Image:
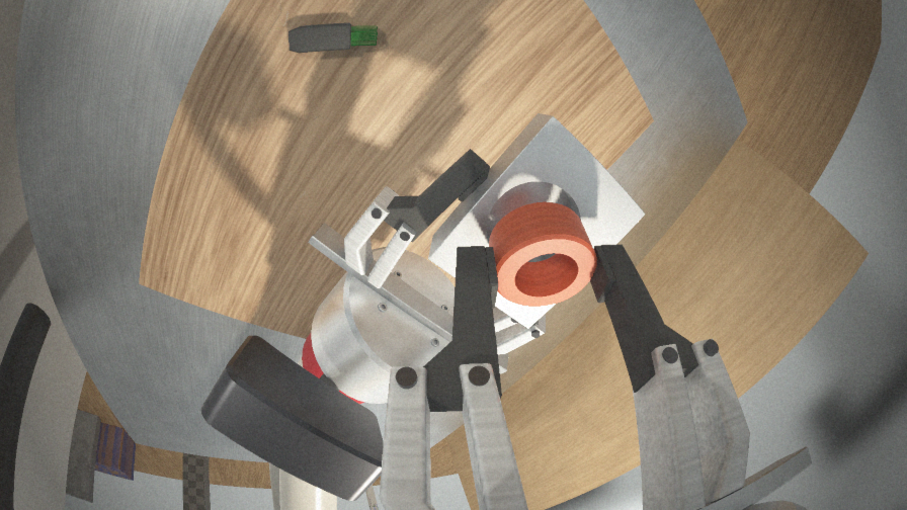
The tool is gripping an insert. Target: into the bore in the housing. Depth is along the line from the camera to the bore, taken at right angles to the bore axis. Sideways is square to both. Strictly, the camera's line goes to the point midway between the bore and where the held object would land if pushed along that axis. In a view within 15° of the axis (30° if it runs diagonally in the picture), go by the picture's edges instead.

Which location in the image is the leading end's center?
(537, 241)
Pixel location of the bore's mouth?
(534, 229)
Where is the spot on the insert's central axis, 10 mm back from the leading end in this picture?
(543, 263)
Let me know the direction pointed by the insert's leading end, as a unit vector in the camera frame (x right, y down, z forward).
[-0.02, -0.71, 0.71]
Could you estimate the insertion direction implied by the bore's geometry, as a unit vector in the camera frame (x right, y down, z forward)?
[0.02, -0.44, 0.90]
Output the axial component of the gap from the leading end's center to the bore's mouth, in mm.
5.5
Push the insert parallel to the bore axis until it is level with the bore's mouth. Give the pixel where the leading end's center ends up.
(533, 235)
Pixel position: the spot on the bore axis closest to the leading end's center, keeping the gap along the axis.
(538, 235)
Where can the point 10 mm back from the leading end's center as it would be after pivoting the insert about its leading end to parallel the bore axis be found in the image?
(543, 254)
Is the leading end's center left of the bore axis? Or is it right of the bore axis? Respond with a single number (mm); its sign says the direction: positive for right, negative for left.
-1.3
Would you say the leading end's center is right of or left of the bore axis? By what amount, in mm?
1.3 mm left
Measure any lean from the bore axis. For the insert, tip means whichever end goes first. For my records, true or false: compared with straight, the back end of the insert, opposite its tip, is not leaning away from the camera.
False
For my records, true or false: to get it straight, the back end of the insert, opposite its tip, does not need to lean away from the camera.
True
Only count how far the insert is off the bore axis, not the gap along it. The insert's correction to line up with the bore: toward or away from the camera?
Toward
